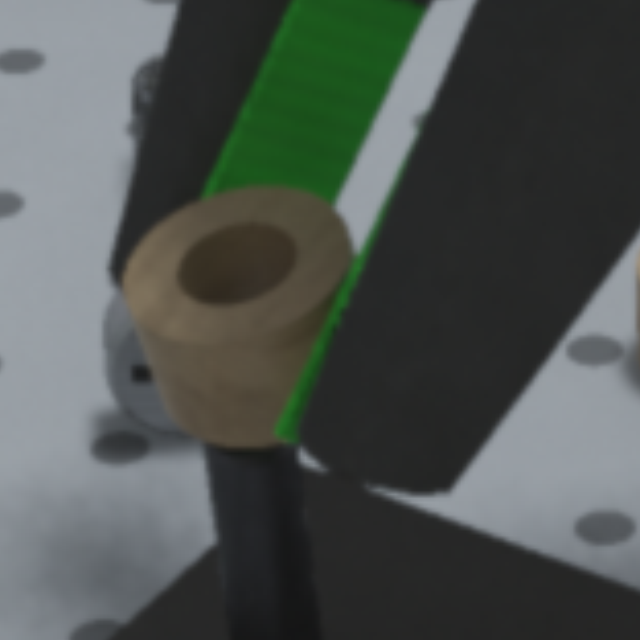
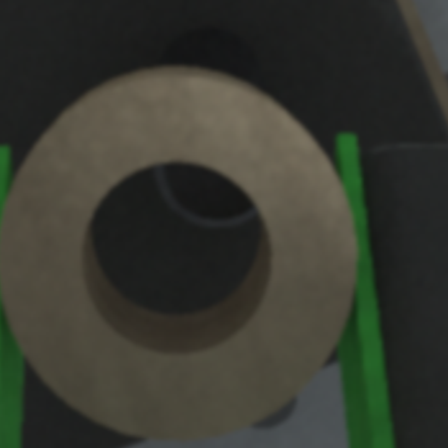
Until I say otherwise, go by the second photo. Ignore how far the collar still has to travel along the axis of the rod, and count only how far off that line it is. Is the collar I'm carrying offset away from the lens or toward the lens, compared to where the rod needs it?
It's offset away from the lens.
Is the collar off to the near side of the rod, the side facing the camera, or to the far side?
far
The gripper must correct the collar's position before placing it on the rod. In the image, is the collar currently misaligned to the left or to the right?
To the left
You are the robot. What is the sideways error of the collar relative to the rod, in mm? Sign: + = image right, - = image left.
-2.4 mm
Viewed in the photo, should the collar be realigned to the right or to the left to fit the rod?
Right
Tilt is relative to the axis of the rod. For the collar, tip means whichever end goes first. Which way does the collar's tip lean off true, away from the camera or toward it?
Away
